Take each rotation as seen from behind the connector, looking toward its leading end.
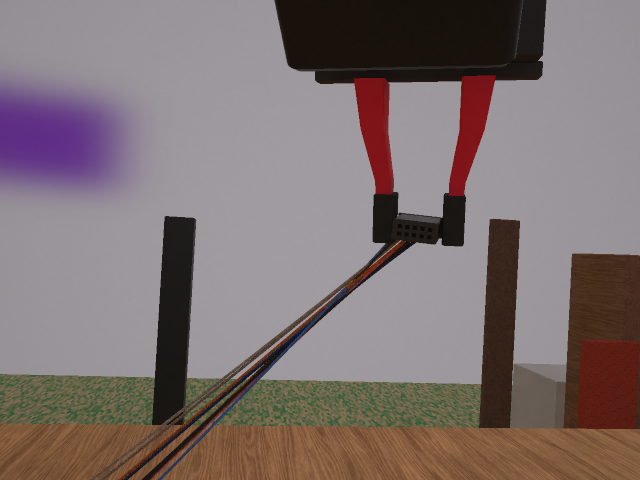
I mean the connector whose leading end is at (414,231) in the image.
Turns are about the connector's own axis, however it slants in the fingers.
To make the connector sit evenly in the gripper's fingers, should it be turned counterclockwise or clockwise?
Clockwise

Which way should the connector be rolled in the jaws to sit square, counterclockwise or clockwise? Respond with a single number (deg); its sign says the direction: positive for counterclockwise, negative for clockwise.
-5
